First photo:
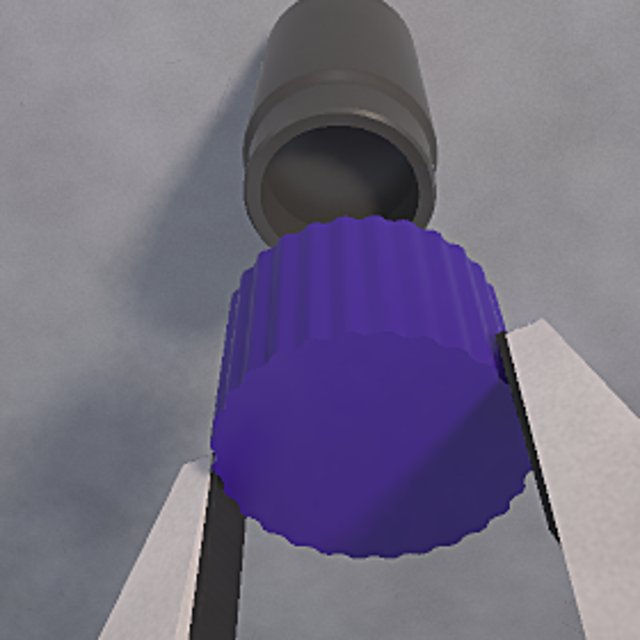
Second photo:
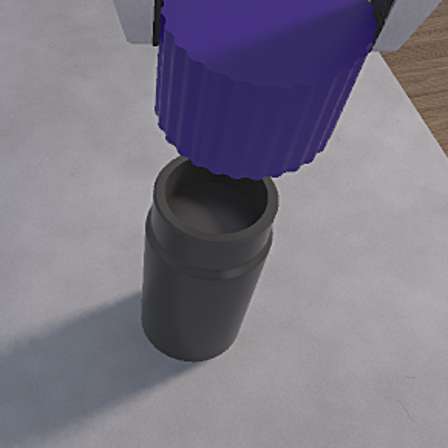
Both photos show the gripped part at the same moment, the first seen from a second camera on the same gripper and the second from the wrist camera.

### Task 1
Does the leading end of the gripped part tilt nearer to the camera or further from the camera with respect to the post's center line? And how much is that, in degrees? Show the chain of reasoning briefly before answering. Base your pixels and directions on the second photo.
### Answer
Leading end at x=244, y=109
20 mm back along its center line: x=262, y=31
If it were straight, that would be at x=262, y=28
The difference has a component of 3.0 px nearer to the camera
At about 2.95 px/mm, that's 3.0 / 2.95 = 1.0 mm
Its back end leans asin(1.0 / 20) = 3° that way, so its leading end points further from the camera
Answer: Further, 3°

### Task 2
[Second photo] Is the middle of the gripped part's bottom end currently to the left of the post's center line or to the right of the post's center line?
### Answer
Right

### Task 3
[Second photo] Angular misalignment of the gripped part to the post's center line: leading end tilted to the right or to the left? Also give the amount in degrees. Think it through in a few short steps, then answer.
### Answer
Leading end at x=244, y=109
20 mm back along its center line: x=262, y=31
If it were straight, that would be at x=262, y=28
The difference has a component of 1.1 px to the right
At about 4.72 px/mm, that's 1.1 / 4.72 = 0.2 mm
Its back end leans asin(0.2 / 20) = 1° that way, so its leading end points to the left
Answer: Left, 1°

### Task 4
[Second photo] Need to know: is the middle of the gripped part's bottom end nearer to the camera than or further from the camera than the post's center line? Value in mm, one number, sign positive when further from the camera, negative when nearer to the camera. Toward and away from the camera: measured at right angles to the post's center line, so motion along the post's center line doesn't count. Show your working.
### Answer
The second photo: leading end at x=244, y=109, post at x=216, y=192
The first photo: leading end at x=362, y=327, post at x=339, y=196
Let g be the gap along the axis, d the offset away from the second photo's camera, and s the offset to the right in the second photo
s ≈ 2.5 mm
In the second photo it looks 20.4 mm out along the axis: 0.7 g + 0.72 d - 0.01 s = 20.4
In the first photo it looks 21.2 mm out along the axis: 0.52 g - 0.81 d - 0.27 s = 21.2
Solving: g = 34.3 mm, d = -5.0 mm
Answer: -5.0
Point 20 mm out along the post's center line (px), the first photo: x=338, y=254
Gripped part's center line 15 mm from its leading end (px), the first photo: x=367, y=399
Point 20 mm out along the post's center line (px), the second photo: x=227, y=140
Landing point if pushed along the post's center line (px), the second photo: x=221, y=206
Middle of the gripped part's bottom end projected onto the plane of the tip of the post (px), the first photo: x=358, y=214

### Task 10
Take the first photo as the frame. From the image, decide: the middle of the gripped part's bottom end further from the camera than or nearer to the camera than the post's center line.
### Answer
Further

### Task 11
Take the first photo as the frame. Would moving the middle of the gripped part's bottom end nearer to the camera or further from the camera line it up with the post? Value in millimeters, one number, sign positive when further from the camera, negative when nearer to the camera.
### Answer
-4.1
